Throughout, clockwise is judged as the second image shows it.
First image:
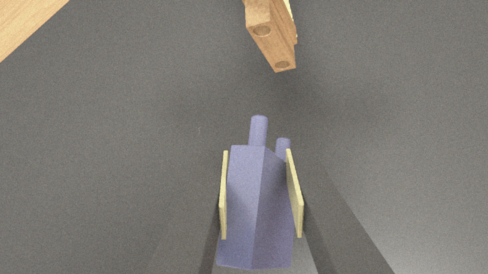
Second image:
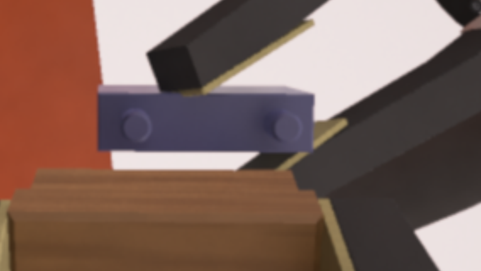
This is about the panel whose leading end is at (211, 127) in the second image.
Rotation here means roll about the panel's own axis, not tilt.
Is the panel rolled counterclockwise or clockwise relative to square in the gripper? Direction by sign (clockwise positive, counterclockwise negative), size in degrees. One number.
22
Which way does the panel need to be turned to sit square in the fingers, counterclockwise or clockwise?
counterclockwise
